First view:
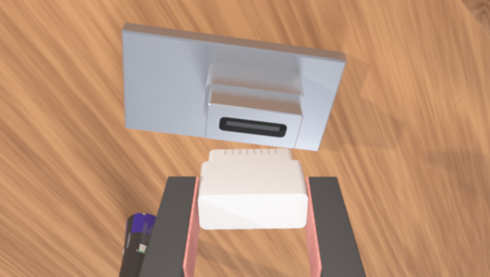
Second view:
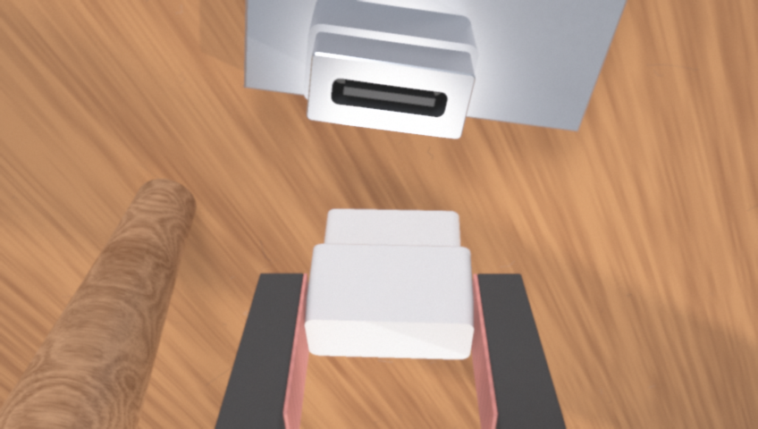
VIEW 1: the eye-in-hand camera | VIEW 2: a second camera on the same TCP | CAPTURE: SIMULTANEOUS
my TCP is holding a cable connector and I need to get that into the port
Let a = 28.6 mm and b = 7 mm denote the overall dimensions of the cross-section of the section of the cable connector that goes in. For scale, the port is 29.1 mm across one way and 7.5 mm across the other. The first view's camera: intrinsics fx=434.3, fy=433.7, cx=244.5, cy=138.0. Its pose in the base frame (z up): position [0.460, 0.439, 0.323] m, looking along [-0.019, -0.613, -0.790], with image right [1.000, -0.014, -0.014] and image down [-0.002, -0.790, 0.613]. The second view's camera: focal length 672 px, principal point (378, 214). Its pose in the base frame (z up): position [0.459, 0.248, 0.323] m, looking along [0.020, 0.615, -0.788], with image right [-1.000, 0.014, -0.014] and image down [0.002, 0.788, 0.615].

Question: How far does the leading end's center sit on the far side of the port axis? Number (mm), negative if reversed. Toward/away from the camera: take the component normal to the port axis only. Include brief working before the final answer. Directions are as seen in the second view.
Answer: The second view: leading end at (393, 220), port at (389, 98)
The first view: leading end at (250, 157), port at (252, 127)
Let g be the gap along the axis, d the offset away from the second view's camera, and s the offset to the right in the second view
s ≈ 0.9 mm
In the second view it looks 26.4 mm out along the axis: 0.47 g + 0.88 d = 26.4
In the first view it looks 10.5 mm out along the axis: 0.59 g - 0.81 d = 10.5
Solving: g = 34.0 mm, d = 11.8 mm
=> +11.8
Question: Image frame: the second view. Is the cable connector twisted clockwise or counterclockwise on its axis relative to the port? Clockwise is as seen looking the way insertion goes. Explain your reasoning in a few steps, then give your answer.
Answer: Across its leading end, its midline runs from (328, 218) to (458, 221)
Matched to the port, that would run from (328, 212) to (456, 227)
So it's rolled about 9° counterclockwise
=> counterclockwise
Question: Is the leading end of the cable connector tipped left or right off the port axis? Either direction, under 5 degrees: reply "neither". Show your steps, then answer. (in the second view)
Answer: Leading end at (393, 220)
30 mm back along its center line: (389, 337)
If it were straight, that would be at (393, 321)
The difference has a component of 4.4 px left
At about 5.34 px/mm, that's 4.4 / 5.34 = 0.8 mm
Its back end leans asin(0.8 / 30) = 2° that way, so its leading end points right
=> neither
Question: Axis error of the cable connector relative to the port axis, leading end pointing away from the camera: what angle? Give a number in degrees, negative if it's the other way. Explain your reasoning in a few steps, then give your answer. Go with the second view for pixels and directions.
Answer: Leading end at (393, 220)
30 mm back along its center line: (389, 337)
If it were straight, that would be at (393, 321)
The difference has a component of 17.9 px away from the camera
At about 3.65 px/mm, that's 17.9 / 3.65 = 4.9 mm
Its back end leans asin(4.9 / 30) = 9° that way, so its leading end points toward the camera
=> -9
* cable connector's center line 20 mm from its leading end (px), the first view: (252, 190)
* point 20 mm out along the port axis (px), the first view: (253, 157)
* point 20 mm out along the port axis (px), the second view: (389, 140)
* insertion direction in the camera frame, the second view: [0.01, -0.62, 0.79]
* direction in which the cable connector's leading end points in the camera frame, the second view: [0.04, -0.74, 0.68]
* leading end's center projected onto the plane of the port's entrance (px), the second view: (392, 139)
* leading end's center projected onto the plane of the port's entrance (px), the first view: (250, 104)
